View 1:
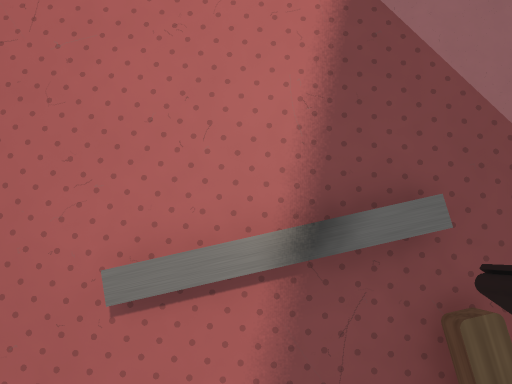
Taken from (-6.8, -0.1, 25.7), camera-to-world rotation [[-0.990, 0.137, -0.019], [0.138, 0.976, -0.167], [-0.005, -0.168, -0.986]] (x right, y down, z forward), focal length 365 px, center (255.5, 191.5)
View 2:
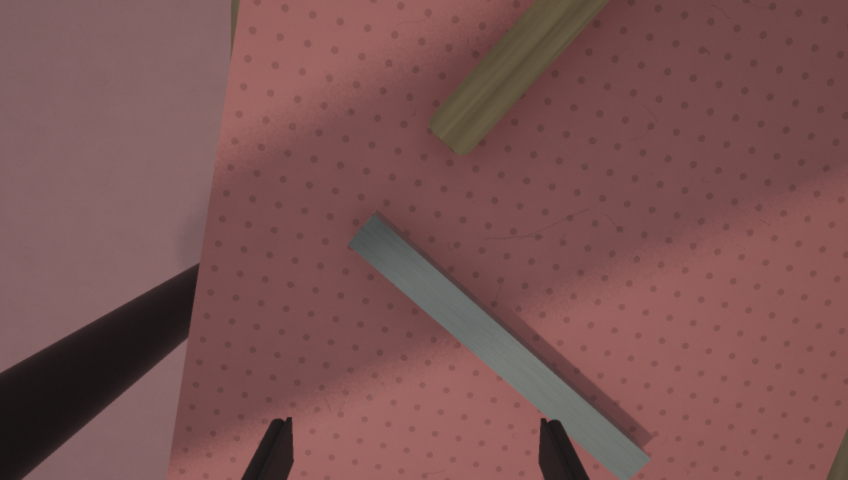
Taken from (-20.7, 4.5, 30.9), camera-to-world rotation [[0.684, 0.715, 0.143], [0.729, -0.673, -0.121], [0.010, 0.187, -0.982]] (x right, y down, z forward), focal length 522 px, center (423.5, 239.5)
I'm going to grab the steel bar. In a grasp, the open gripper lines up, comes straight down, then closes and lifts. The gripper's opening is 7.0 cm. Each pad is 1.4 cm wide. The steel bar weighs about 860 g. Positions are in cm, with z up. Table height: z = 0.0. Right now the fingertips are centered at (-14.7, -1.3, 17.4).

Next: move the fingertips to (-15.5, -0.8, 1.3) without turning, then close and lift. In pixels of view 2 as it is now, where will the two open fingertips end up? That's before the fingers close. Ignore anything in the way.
(354, 270) and (474, 271)

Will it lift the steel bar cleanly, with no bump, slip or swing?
No

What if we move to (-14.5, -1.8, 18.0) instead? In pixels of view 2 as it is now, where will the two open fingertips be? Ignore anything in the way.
(280, 468) and (535, 469)

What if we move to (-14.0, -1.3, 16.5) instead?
(316, 437) and (546, 437)
